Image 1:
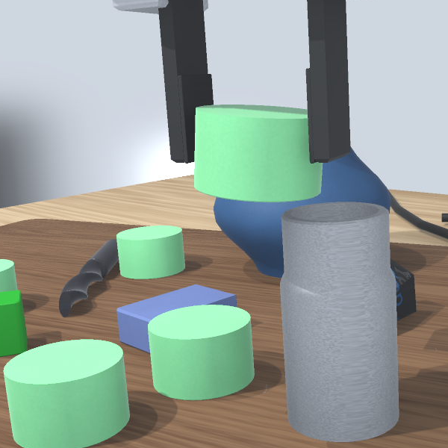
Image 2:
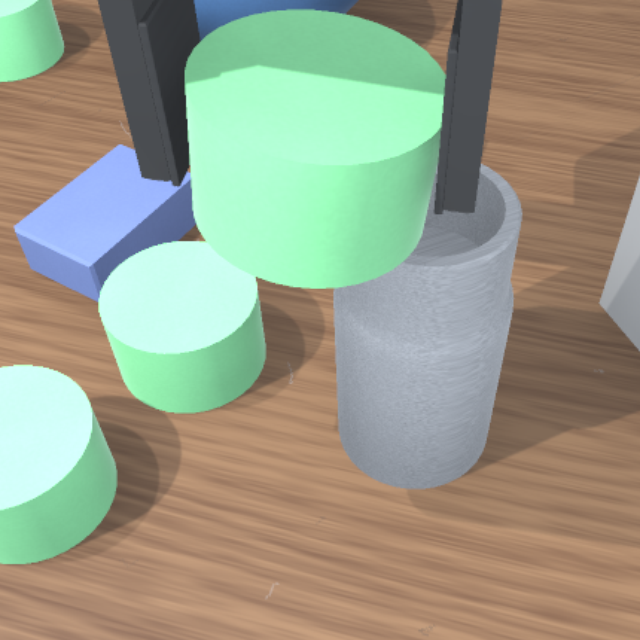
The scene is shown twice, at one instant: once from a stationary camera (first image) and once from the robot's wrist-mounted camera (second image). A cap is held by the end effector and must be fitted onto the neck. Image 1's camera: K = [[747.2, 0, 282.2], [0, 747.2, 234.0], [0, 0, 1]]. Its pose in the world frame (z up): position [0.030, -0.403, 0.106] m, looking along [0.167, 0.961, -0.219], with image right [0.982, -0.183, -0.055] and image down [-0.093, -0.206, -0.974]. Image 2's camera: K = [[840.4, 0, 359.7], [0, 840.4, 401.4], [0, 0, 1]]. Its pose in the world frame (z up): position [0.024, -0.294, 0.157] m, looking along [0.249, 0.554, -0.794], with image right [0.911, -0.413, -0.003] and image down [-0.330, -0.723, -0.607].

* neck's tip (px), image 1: [334, 211]
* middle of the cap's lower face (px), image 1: [257, 188]
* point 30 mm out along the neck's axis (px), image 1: [330, 106]
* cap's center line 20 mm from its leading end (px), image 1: [260, 116]
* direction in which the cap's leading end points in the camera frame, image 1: [-0.05, 0.97, 0.26]
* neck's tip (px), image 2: [430, 205]
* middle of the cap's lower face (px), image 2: [310, 206]
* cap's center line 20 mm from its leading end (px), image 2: [319, 90]
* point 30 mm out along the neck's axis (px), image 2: [443, 36]
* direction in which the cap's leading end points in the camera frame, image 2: [-0.11, 0.60, 0.80]
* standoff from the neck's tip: 8.9 mm
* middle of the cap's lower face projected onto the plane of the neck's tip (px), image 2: [312, 249]
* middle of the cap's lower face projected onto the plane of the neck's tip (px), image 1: [259, 219]

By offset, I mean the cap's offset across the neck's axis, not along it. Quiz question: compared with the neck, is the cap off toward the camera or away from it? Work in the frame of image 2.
Toward it

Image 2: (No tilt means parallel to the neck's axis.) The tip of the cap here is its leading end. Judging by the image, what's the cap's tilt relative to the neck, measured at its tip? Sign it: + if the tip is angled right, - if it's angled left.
-6°

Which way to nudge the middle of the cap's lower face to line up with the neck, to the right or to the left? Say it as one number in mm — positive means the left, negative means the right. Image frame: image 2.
-19.3

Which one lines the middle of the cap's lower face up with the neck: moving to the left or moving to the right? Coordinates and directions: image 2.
right

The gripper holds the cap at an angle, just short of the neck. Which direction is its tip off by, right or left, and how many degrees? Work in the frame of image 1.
Left, 6 degrees

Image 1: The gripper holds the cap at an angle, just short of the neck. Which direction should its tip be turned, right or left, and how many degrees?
Right, 6 degrees
